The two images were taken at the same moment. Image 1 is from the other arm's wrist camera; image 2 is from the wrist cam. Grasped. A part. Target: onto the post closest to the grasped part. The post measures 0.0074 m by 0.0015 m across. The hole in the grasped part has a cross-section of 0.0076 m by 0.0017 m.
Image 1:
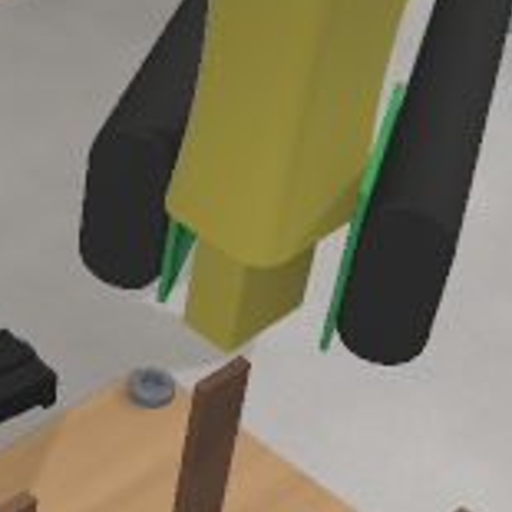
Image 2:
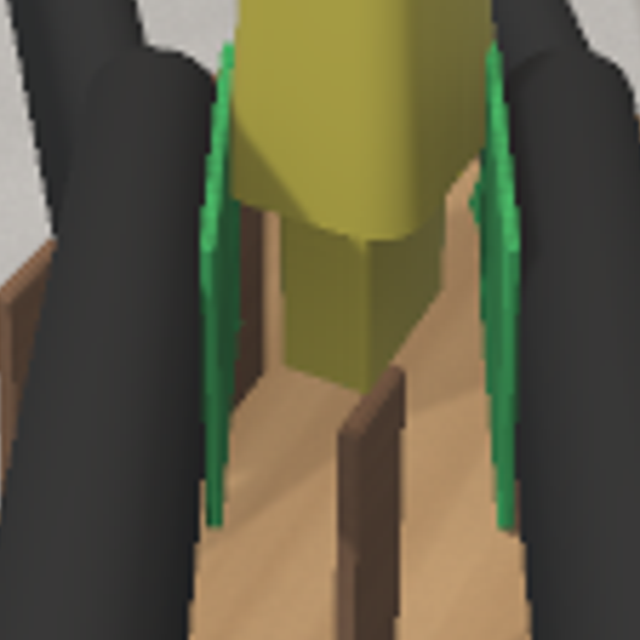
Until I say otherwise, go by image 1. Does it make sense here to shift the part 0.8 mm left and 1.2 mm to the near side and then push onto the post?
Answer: Yes. It's already straight, so go ahead.

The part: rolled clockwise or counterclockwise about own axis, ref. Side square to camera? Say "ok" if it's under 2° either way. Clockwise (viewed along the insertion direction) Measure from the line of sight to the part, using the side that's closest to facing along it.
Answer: clockwise

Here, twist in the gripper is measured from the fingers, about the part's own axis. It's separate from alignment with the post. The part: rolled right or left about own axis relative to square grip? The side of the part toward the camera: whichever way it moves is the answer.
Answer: left

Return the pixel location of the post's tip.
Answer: (223, 370)

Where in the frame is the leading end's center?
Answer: (242, 314)

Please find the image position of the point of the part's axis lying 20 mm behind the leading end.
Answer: (276, 155)

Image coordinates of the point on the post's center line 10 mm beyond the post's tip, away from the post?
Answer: (237, 295)

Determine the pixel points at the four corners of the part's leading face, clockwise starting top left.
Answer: (180, 323), (257, 275), (303, 306), (227, 356)

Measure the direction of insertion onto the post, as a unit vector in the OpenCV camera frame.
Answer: [-0.09, 0.80, 0.59]

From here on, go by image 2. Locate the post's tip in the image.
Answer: (372, 395)

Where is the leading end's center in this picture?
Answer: (365, 327)

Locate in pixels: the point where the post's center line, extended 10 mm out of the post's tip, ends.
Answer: (375, 275)

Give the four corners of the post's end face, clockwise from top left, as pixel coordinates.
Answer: (386, 357), (406, 365), (358, 434), (338, 426)

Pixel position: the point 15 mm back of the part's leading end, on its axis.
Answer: (365, 134)

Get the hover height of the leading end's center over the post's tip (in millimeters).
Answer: 6.8

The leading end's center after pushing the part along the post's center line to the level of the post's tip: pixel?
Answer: (363, 408)

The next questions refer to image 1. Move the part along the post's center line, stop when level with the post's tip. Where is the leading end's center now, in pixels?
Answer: (233, 364)
